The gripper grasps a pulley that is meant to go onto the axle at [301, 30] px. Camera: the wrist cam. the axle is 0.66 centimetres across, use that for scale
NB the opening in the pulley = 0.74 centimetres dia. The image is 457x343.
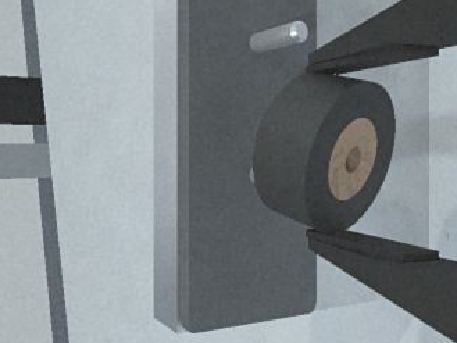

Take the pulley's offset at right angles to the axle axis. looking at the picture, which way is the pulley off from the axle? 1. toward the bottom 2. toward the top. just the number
1

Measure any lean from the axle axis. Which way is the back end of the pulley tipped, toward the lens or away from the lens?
Away from the lens

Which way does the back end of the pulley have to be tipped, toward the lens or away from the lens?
Toward the lens

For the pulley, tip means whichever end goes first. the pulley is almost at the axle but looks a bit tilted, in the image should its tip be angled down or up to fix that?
its tip should be angled down.

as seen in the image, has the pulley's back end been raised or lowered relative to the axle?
it's been lowered.

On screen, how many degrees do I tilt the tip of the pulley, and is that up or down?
16.4°, down

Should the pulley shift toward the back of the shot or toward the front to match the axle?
Toward the back
